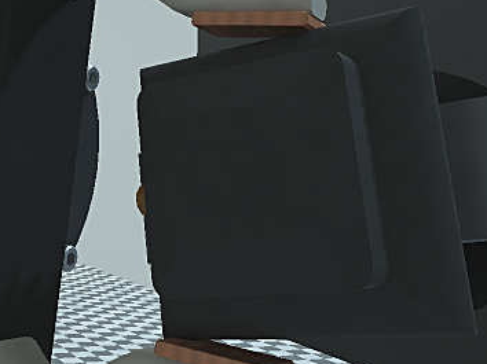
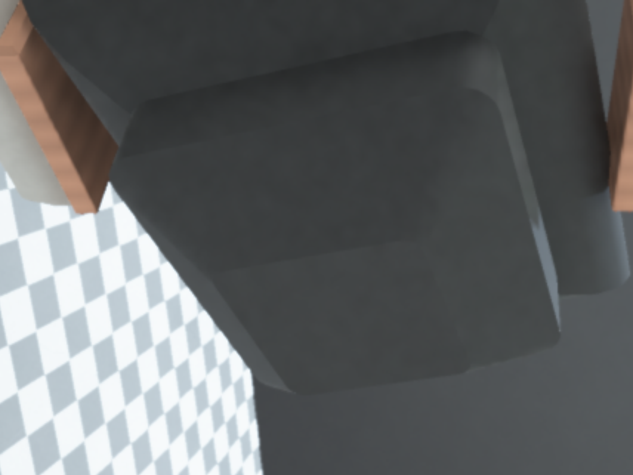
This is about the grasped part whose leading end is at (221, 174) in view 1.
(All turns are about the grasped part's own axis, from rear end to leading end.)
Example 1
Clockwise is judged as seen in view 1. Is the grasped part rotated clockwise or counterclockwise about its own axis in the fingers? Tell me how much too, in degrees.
13 degrees counterclockwise

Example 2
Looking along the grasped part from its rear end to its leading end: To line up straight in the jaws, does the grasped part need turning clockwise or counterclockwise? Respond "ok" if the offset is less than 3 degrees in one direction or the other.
counterclockwise

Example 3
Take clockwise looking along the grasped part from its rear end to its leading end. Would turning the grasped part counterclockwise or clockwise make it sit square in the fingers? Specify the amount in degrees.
13 degrees counterclockwise
